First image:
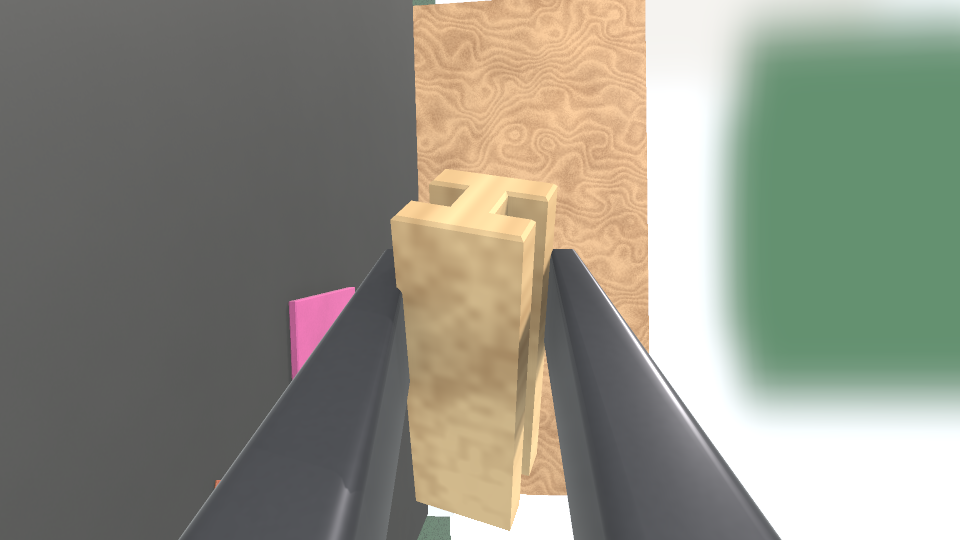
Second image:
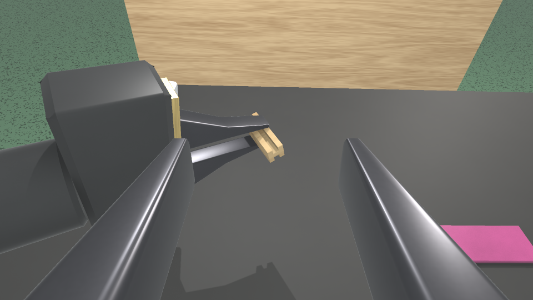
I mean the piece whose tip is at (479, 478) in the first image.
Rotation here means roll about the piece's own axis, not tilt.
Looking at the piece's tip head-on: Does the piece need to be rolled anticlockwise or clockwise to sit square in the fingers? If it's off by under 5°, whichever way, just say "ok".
Clockwise
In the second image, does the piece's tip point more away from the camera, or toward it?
Toward
